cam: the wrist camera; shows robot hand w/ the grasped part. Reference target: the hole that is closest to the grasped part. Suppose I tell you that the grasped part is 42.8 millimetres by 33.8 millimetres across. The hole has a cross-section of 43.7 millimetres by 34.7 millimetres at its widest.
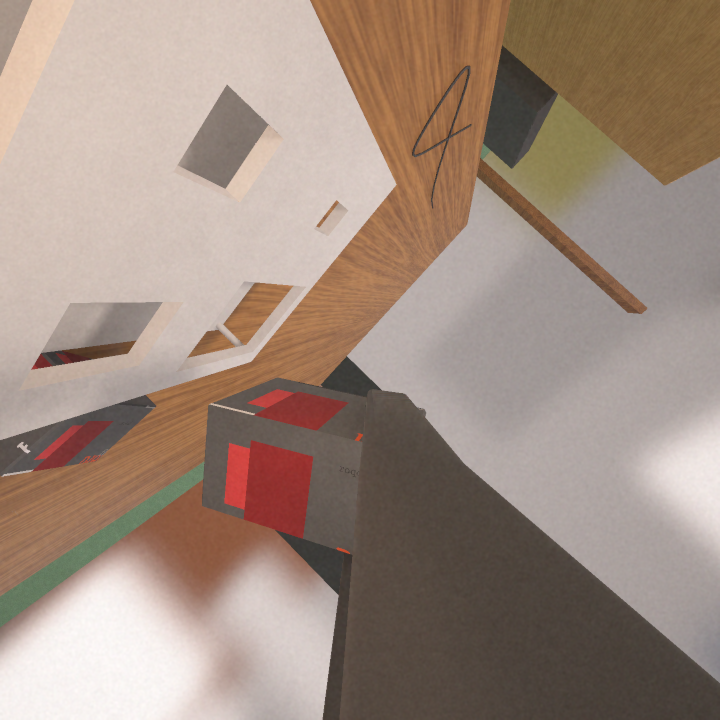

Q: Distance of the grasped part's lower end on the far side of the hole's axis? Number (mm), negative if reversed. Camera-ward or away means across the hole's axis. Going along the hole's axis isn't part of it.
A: 9.8
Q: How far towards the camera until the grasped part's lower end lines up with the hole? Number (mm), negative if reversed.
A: 9.8
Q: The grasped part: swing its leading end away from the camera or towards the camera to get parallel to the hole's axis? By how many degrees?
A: towards, 24°
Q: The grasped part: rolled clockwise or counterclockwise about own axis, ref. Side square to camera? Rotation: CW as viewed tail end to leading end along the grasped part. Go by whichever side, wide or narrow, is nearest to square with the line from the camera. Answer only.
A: counterclockwise
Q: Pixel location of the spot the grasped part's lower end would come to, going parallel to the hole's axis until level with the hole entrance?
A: (145, 334)
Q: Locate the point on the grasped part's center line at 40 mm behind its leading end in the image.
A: (346, 459)
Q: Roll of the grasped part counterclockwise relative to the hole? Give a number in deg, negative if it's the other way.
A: 0
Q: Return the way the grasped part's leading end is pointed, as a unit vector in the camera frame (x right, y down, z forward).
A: [-0.95, -0.18, 0.24]
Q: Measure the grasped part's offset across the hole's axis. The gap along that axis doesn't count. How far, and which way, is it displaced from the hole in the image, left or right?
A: 9.3 mm right
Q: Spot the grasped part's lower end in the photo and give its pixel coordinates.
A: (242, 432)
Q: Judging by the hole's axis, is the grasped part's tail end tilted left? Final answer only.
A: no
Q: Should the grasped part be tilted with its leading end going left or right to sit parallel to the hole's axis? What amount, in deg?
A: right, 25°
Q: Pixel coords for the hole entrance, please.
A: (111, 340)
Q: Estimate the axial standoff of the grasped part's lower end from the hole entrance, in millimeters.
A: 51.8 mm
